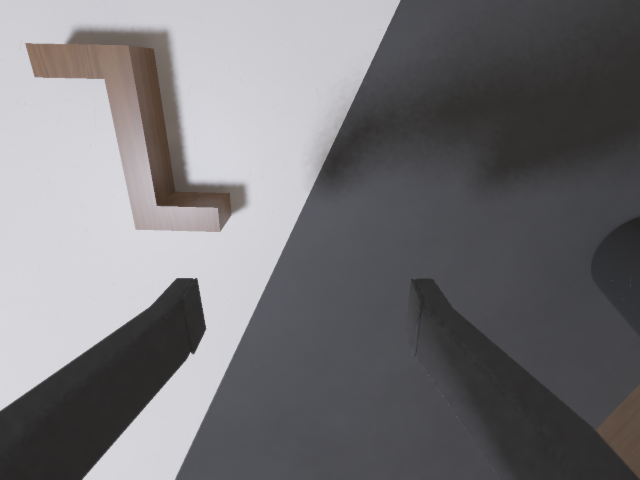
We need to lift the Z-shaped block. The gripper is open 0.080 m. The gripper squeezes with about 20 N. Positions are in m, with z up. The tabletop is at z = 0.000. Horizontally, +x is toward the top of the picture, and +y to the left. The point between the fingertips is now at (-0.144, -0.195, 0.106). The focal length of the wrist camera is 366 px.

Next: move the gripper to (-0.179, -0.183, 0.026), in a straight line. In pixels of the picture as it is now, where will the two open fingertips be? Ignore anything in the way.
(231, 277) and (358, 278)

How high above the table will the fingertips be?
0.026 m

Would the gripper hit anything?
No

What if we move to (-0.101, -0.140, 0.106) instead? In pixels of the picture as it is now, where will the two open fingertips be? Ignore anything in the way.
(26, 199) and (255, 199)

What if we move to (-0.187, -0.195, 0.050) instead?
(243, 310) and (381, 311)

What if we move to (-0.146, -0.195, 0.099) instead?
(208, 299) and (404, 300)

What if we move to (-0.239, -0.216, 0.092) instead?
(272, 437) and (423, 440)

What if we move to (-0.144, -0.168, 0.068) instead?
(171, 258) and (335, 258)

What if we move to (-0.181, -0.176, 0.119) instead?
(156, 399) and (354, 402)

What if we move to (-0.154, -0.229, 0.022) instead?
(303, 239) and (436, 239)

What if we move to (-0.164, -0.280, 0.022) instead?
(386, 254) and (518, 255)
